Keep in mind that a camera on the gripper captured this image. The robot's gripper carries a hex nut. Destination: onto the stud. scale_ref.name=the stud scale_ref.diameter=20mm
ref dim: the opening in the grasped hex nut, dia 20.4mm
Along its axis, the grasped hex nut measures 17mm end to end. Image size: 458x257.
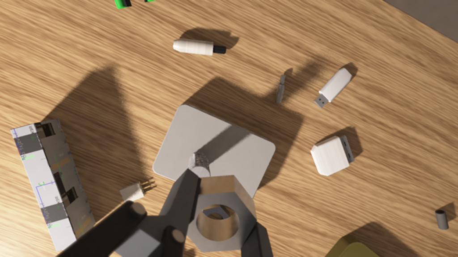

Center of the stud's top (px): (199, 177)
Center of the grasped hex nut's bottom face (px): (218, 203)
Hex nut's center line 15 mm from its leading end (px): (217, 220)
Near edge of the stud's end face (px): (197, 166)
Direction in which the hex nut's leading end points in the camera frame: [0.00, -0.30, 0.95]
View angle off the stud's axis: 17 deg
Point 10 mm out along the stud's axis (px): (199, 180)
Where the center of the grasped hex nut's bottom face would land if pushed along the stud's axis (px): (210, 162)
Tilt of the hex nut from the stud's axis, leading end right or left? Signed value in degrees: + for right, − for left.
+7
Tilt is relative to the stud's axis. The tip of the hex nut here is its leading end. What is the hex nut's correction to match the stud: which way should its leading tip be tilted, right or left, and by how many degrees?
Left, 7 degrees
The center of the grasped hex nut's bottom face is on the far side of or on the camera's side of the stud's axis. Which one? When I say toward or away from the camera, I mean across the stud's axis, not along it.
Camera's side
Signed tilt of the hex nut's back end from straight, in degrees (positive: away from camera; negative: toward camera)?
+10°
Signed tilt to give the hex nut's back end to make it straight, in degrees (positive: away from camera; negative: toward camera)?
-10°
